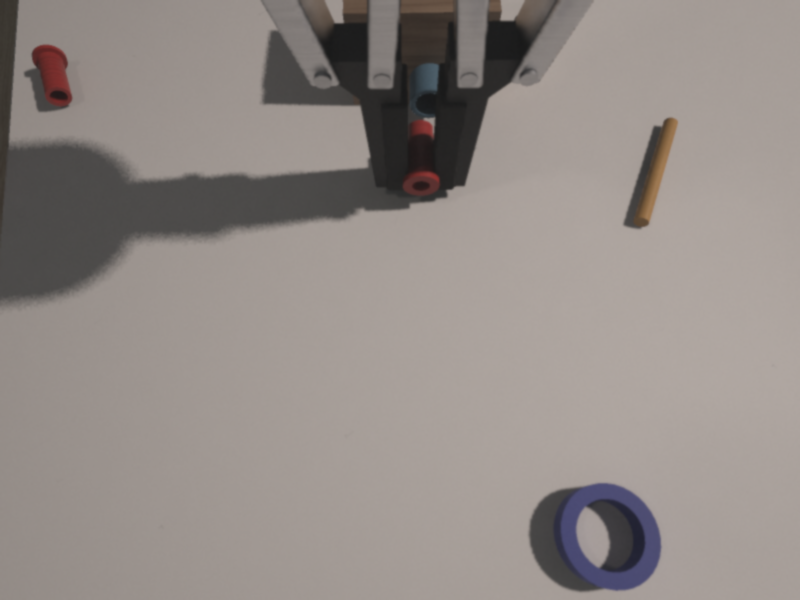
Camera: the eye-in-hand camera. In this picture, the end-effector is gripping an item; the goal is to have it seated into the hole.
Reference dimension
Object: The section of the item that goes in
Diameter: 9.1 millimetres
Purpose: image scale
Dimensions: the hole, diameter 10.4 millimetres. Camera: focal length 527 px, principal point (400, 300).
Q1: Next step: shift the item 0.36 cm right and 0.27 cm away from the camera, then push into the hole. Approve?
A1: No. Swing the item's tail end 5° towards the camera, pivoting on its tip. Then make that move, and guide it straight in.
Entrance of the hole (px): (429, 104)
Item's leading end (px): (420, 128)
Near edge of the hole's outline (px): (429, 93)
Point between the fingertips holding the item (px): (420, 171)
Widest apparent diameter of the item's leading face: 26 px
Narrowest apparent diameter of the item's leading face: 16 px
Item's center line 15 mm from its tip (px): (420, 165)
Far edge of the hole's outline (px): (429, 115)
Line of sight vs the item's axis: 53°
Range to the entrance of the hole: 20.7 cm
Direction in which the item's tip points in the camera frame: [0.00, -0.94, 0.33]
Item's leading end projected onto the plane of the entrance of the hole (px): (419, 99)
